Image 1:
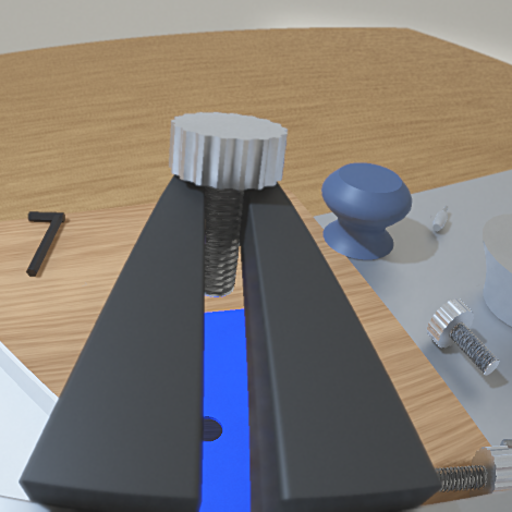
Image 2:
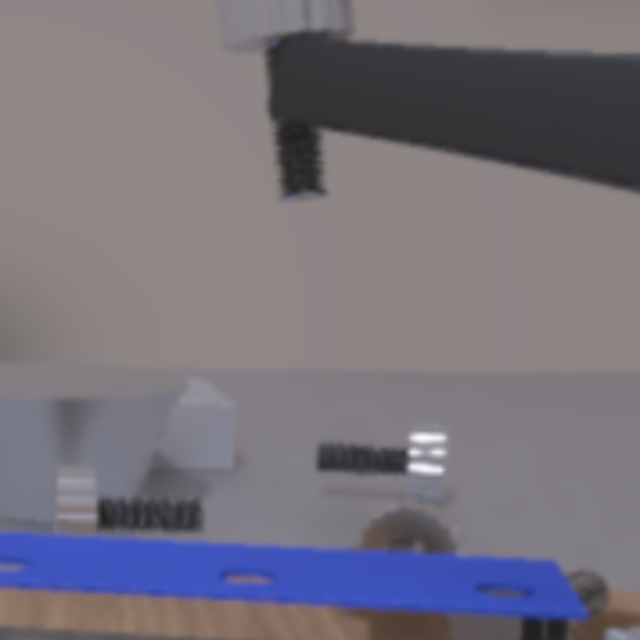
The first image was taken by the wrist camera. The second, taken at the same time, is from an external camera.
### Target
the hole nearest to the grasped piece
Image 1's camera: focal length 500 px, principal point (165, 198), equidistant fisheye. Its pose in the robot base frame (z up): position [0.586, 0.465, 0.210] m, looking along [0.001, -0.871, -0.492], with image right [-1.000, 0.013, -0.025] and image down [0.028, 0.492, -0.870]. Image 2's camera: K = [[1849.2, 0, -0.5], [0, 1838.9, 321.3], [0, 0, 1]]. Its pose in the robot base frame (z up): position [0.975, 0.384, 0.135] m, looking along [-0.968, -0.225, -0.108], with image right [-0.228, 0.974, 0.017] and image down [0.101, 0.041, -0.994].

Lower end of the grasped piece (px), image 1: (213, 286)
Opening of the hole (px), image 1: (206, 428)
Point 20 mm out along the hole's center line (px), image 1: (208, 399)
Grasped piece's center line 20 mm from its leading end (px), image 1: (220, 221)
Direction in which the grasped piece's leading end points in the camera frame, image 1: [-0.05, 0.93, 0.37]
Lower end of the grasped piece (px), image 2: (304, 199)
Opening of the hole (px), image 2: (248, 576)
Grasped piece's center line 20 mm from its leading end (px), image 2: (294, 107)
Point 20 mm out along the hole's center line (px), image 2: (251, 487)
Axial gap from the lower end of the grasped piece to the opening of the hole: 84.0 mm
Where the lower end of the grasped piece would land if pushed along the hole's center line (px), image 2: (290, 580)
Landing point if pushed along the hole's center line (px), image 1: (205, 447)

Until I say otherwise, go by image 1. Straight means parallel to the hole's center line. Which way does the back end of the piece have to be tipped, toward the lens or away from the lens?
Toward the lens

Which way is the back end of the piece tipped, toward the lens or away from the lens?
Away from the lens

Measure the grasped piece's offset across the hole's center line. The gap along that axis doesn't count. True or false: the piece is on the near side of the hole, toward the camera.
True

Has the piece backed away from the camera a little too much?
No

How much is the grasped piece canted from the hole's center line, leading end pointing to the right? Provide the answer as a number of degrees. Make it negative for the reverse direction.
-3

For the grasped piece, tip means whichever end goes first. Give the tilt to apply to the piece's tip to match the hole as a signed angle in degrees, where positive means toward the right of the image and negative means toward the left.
+3°
